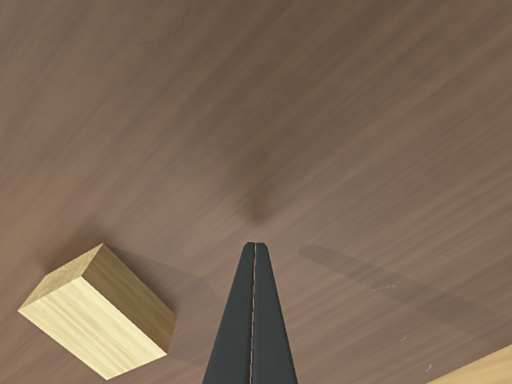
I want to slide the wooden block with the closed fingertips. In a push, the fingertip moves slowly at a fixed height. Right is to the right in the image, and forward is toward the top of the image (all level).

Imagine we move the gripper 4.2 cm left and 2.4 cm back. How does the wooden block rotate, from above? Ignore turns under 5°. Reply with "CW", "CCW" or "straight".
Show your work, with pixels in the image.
The push goes from (255, 246) to (122, 306).
In the image, it goes mostly left.
The center of mass is at (105, 314).
The push's line passes through the center of mass.
Pushing left, through the center of mass, slides it with almost no turn.
Answer: straight
